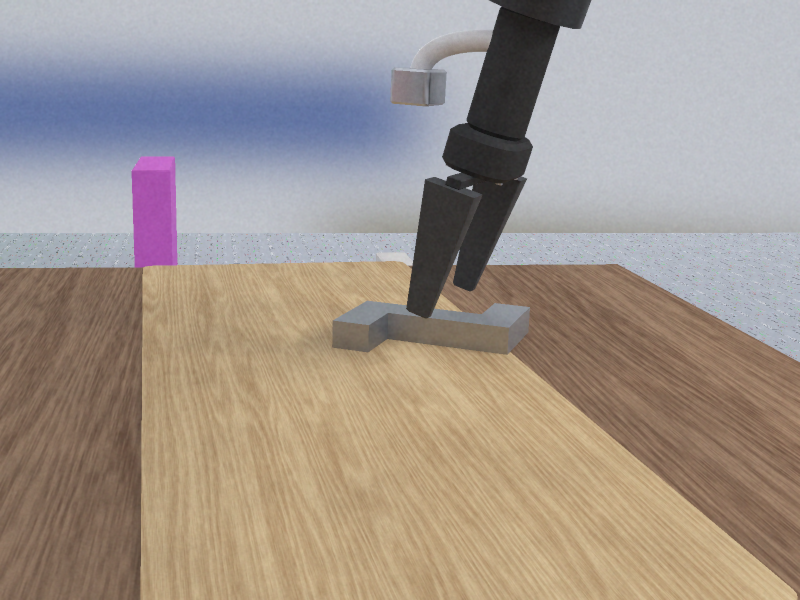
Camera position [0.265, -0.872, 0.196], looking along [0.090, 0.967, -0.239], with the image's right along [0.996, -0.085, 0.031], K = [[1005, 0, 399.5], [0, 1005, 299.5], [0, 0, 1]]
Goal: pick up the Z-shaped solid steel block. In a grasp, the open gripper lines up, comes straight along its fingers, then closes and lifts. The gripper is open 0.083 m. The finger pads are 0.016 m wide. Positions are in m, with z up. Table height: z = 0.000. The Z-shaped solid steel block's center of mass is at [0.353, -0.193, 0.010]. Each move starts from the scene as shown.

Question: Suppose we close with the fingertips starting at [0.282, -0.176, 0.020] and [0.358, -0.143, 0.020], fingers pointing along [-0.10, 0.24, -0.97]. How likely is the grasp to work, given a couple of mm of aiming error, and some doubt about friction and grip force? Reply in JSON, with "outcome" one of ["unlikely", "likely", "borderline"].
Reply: {"outcome": "unlikely"}

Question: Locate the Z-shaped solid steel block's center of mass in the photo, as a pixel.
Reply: [434, 326]

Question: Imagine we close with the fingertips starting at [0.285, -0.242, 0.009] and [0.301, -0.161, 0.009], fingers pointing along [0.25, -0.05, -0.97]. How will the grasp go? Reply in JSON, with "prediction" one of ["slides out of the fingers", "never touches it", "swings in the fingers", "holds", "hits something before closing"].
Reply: {"prediction": "hits something before closing"}

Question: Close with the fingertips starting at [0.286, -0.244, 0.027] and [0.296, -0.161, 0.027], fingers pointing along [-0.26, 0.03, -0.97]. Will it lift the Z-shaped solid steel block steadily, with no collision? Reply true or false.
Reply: false

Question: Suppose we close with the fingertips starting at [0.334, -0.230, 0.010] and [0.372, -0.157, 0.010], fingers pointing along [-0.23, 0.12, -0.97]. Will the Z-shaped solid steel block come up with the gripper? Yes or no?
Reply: Yes

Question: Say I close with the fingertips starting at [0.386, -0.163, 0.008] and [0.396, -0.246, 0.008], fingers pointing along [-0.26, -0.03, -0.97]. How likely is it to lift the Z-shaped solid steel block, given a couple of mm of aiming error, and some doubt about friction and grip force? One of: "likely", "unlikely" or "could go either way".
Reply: likely

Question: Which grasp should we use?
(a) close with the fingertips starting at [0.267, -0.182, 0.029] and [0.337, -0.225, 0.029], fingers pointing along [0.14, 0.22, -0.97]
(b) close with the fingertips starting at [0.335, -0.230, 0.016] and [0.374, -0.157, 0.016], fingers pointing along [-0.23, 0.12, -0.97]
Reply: (b)
